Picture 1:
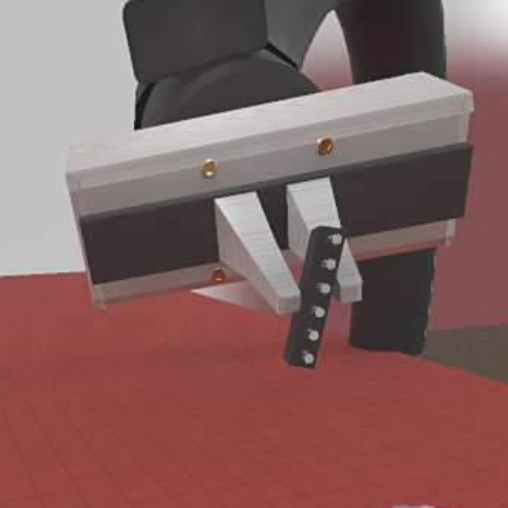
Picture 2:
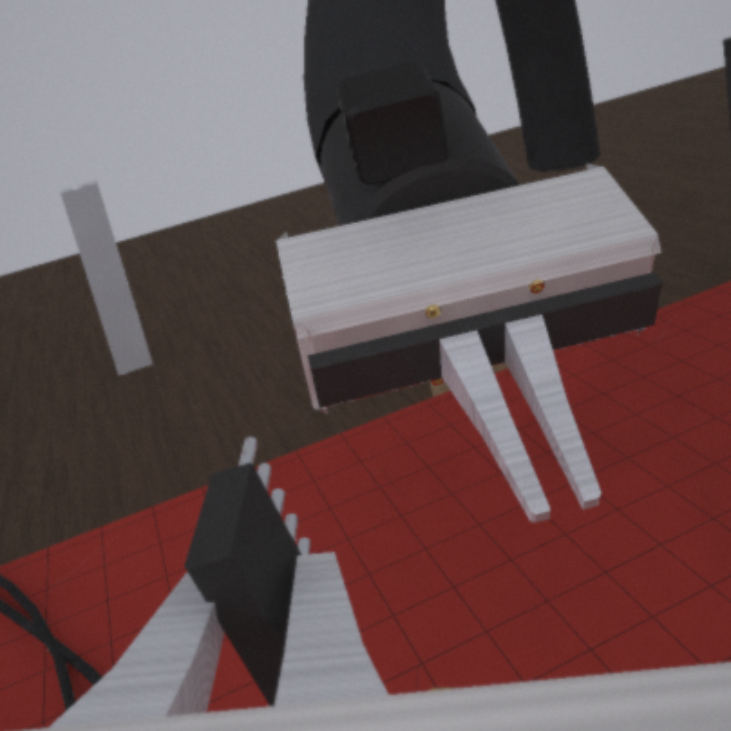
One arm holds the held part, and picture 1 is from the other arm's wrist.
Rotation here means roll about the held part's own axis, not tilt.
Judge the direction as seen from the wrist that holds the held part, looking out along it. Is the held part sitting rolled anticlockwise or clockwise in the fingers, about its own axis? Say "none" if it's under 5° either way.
Anticlockwise

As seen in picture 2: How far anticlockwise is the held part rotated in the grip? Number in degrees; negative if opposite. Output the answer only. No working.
18

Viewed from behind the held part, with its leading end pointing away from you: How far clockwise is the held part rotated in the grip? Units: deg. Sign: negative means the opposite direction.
-18

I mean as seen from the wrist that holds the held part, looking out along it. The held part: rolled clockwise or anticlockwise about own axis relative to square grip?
Anticlockwise
